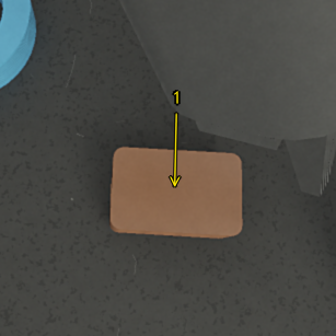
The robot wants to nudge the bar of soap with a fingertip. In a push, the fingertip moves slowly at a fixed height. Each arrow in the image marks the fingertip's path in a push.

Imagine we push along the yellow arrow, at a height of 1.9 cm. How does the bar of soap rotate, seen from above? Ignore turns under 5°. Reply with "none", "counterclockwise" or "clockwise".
none
